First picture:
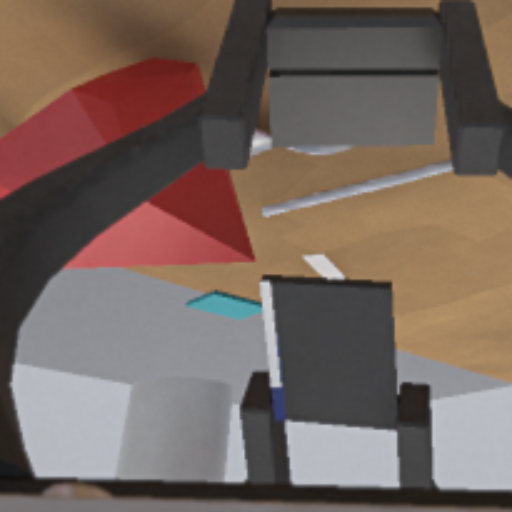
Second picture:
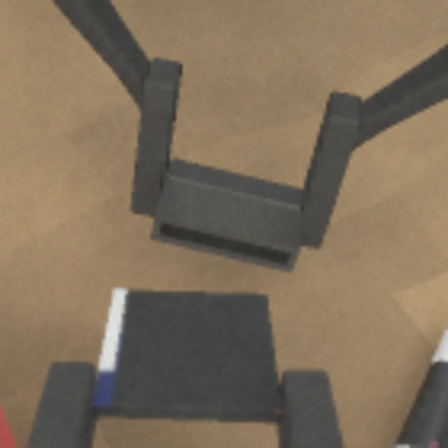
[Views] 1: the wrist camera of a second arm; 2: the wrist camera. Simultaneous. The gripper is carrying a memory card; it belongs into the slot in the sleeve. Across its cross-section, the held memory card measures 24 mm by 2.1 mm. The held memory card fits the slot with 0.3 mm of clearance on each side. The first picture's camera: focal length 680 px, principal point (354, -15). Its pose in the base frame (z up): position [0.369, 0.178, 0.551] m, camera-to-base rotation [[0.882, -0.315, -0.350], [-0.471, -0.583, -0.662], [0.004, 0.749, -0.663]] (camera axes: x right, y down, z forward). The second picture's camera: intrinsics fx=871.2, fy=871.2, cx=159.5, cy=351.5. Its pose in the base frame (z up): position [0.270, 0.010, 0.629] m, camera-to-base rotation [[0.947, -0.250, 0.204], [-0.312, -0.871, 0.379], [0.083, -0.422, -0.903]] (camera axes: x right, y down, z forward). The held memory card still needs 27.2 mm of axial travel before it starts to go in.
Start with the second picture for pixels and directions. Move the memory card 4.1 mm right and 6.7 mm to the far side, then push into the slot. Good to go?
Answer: Not yet. Tilt the memory card's back end 4.5° left and 8.8° to the far side, pivoting on its leading end. Turn it 10.8° clockwise, as seen from its back end. Then make that move, and slide it straight in.
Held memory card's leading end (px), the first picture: (325, 280)
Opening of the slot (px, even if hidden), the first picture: (352, 135)
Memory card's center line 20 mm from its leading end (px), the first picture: (332, 370)
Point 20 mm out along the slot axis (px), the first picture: (350, 224)
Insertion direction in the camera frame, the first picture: [0.02, -0.91, -0.41]
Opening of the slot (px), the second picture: (224, 243)
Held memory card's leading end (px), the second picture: (190, 296)
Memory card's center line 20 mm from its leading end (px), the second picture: (188, 364)
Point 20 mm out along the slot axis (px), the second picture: (214, 307)
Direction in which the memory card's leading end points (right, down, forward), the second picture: [0.05, -0.52, 0.85]
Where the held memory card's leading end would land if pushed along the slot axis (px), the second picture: (207, 209)
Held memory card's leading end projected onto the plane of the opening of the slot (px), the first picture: (325, 159)
